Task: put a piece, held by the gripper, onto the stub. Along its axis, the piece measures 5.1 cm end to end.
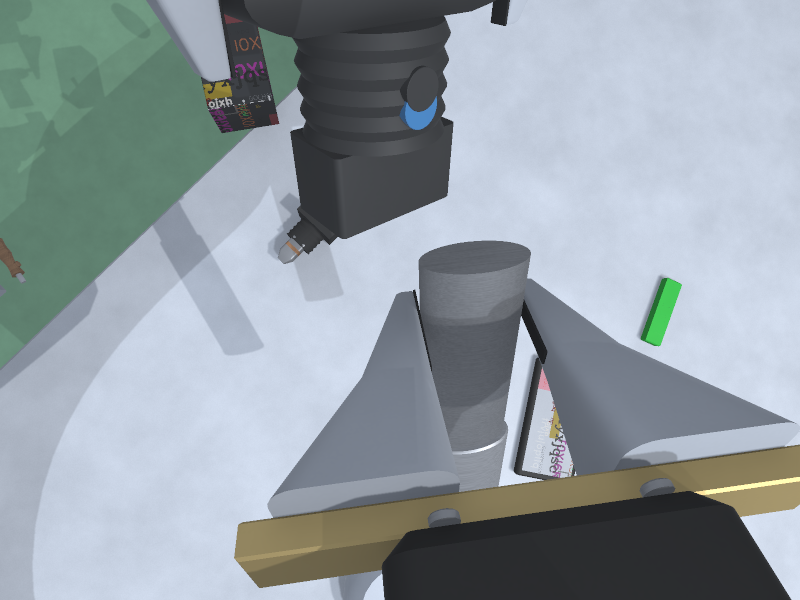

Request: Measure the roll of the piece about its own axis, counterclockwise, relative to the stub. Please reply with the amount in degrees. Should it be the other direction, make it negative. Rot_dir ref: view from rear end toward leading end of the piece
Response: 33

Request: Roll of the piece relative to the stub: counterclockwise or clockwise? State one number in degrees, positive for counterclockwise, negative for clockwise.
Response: 33

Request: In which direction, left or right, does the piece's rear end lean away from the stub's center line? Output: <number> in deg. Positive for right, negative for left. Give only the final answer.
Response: 3

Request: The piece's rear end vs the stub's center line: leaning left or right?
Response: Right

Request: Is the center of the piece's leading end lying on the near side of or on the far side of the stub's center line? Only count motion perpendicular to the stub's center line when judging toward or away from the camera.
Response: Far side

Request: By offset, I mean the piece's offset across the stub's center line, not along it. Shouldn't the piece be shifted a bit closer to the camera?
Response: Yes

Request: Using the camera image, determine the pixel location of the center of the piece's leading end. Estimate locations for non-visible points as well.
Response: (375, 201)

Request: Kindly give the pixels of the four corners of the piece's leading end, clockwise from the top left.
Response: (298, 207), (402, 170), (449, 196), (342, 241)

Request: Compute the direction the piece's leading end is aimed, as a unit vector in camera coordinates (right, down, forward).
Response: [-0.01, 0.76, 0.65]

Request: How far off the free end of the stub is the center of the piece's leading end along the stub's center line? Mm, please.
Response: 8 mm

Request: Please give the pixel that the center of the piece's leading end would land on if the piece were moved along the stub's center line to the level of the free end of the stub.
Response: (378, 229)

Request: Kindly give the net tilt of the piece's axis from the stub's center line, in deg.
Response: 3
